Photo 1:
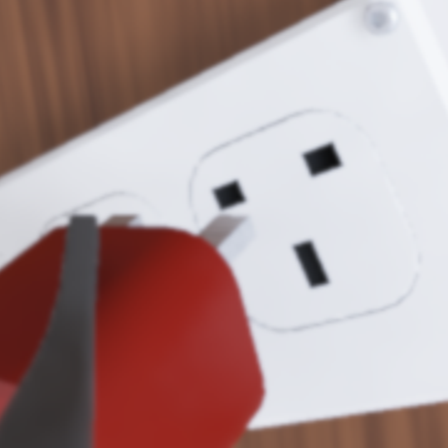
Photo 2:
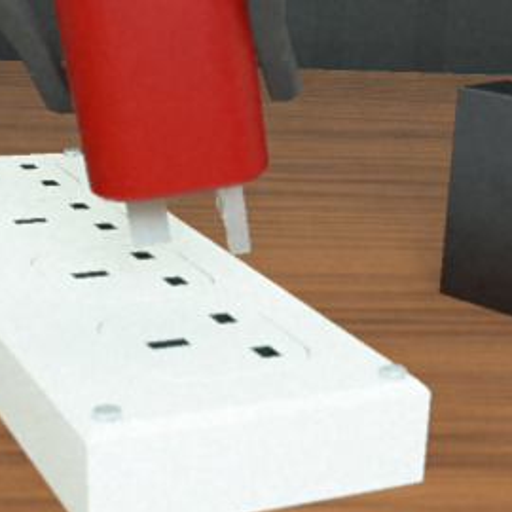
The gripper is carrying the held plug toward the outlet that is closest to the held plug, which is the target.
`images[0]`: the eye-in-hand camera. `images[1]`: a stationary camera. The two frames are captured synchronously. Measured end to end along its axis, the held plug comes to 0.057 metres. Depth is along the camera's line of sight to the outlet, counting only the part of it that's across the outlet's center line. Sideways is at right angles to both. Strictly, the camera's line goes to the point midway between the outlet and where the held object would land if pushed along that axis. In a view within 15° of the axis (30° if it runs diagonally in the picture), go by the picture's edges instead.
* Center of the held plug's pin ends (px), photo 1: [196, 272]
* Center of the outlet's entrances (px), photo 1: [294, 226]
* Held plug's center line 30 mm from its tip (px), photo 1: [97, 371]
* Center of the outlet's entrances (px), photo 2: [202, 339]
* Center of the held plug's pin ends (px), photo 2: [188, 237]
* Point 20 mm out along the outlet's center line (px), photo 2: [203, 245]
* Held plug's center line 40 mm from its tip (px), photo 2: [156, 40]
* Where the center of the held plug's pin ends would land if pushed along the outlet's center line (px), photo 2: [187, 325]
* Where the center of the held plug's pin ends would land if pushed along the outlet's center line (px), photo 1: [256, 236]

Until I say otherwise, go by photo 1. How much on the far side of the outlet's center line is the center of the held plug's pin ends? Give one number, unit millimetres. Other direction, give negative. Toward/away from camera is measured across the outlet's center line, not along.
8.7

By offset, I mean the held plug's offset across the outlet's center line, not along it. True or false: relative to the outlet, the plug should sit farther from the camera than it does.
False

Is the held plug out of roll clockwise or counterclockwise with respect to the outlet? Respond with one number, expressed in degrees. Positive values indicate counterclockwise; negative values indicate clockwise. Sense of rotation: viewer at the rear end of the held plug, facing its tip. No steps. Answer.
-18.1

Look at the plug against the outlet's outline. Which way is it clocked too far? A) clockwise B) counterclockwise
A

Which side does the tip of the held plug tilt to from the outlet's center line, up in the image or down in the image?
Up

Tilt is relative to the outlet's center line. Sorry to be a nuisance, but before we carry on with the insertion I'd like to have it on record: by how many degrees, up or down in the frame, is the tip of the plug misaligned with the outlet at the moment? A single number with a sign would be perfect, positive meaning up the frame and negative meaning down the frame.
+10.1°

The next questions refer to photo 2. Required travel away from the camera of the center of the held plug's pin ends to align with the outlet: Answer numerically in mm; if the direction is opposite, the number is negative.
-8.4

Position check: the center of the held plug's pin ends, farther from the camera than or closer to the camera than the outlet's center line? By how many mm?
Farther, 8.4 mm
